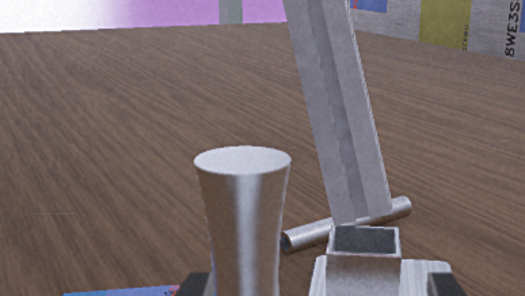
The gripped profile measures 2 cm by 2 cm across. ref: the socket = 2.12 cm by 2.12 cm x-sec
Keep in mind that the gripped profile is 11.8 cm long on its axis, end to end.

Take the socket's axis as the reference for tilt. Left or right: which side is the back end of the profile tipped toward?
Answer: Left
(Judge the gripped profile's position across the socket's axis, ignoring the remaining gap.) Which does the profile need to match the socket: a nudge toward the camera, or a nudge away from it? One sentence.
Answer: It needs a nudge toward the camera.
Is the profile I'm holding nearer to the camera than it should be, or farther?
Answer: It's farther than it should be.
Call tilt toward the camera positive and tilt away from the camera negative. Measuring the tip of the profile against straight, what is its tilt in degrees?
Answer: +14°
